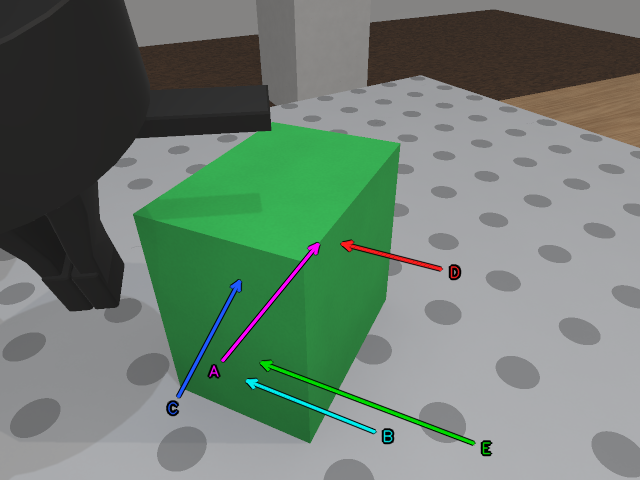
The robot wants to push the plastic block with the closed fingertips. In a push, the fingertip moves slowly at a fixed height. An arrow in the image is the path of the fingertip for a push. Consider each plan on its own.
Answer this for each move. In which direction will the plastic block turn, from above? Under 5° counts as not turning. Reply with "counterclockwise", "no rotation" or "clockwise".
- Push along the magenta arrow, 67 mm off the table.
counterclockwise
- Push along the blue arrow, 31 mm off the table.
clockwise
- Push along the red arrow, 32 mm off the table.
counterclockwise
